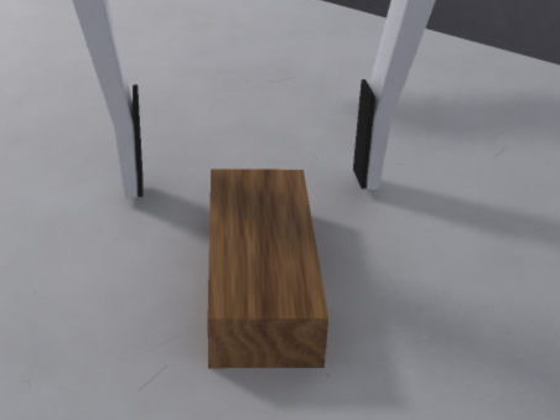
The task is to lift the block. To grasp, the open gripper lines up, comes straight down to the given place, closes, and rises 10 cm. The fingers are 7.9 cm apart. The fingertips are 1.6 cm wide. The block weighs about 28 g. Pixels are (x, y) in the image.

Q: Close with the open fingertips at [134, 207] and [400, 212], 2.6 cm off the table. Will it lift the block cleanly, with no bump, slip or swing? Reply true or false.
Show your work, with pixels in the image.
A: Way in: clear.
Between the pads: nothing. They close 0.9 cm short of it.
Answer: false
